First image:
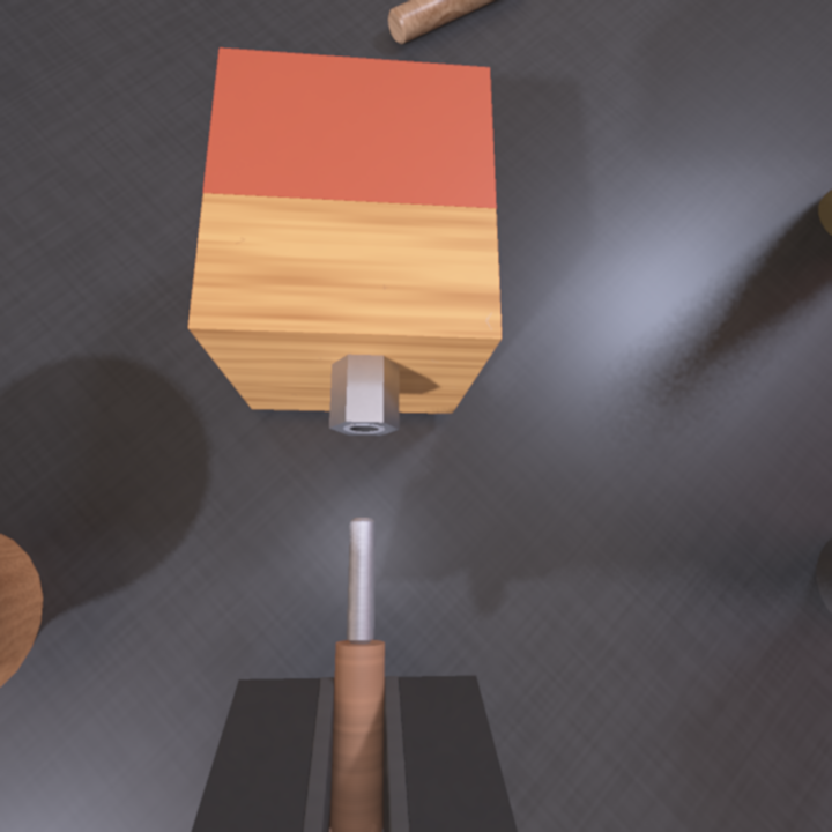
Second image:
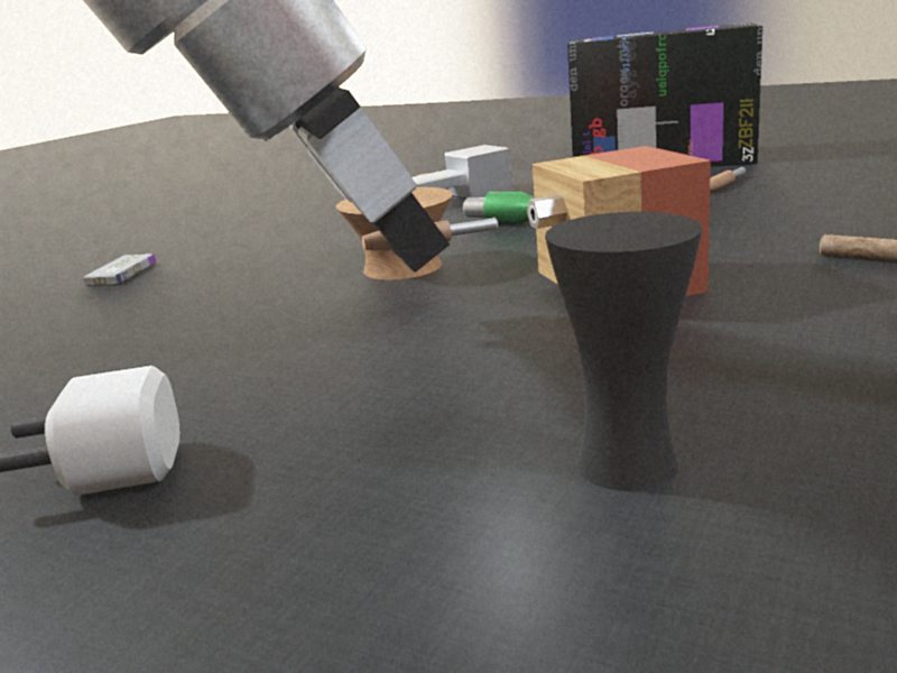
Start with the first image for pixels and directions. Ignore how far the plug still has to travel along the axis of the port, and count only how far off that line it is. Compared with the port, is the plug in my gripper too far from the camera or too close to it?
It's too far from the camera.

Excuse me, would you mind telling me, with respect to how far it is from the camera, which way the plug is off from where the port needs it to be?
Too far from the camera

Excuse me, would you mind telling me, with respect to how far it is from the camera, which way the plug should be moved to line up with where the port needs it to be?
Nearer the camera
